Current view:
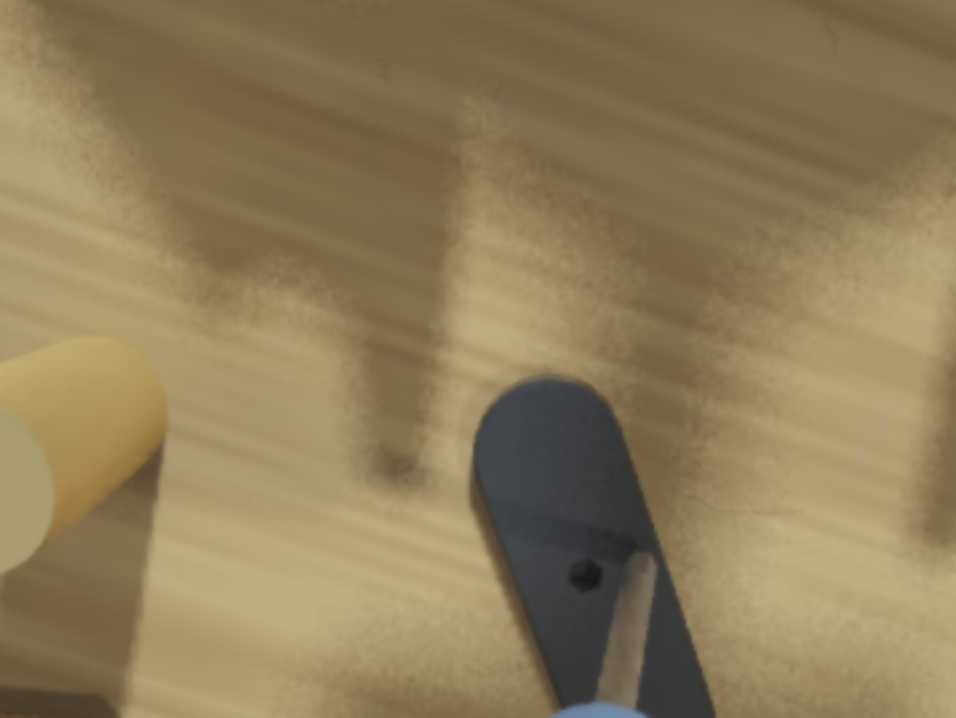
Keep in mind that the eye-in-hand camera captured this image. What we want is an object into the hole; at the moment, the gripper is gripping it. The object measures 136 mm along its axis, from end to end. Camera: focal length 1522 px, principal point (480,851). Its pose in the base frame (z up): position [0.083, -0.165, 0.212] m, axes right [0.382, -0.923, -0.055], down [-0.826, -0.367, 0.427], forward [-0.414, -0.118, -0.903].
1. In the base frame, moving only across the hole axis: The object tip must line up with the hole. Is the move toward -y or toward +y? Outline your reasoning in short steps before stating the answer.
Move to the right ≈ -7.3 mm, along [0.38, -0.92, 0.00]
Move toward the bottom of the picture ≈ 2.9 mm, along [-0.92, -0.38, 0.00]
y: -7.3 × -0.92 + 2.9 × -0.38 = 5.6 mm
So: +y
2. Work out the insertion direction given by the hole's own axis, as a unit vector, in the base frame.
[0.00, 0.00, -1.00]
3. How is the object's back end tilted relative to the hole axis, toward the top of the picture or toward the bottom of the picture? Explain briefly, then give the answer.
Leading end at (641,565)
50 mm back along its center line: (615,700)
If it were straight, that would be at (660,688)
The difference has a component of 13.6 px toward the bottom of the picture
At about 9.08 px/mm, that's 13.6 / 9.08 = 1.5 mm
Its back end leans asin(1.5 / 50) = 2° that way, so its leading end points toward the top of the picture
So: down
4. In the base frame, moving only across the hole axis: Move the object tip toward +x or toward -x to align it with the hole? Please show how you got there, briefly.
Move to the right ≈ -7.3 mm, along [0.38, -0.92, 0.00]
Move toward the bottom of the picture ≈ 2.9 mm, along [-0.92, -0.38, 0.00]
x: -7.3 × 0.38 + 2.9 × -0.92 = -5.4 mm
So: -x
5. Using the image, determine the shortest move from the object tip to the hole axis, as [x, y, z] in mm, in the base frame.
[-5.5, 5.7, 0.0]
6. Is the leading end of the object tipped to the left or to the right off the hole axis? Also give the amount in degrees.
5° right
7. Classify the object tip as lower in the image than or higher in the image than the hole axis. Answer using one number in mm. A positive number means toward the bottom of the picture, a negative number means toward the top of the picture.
-2.9
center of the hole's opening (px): (585,576)
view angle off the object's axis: 16°
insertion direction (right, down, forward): [0.05, -0.43, 0.90]
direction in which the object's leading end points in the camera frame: [0.15, -0.45, 0.88]
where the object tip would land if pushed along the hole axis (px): (639,556)
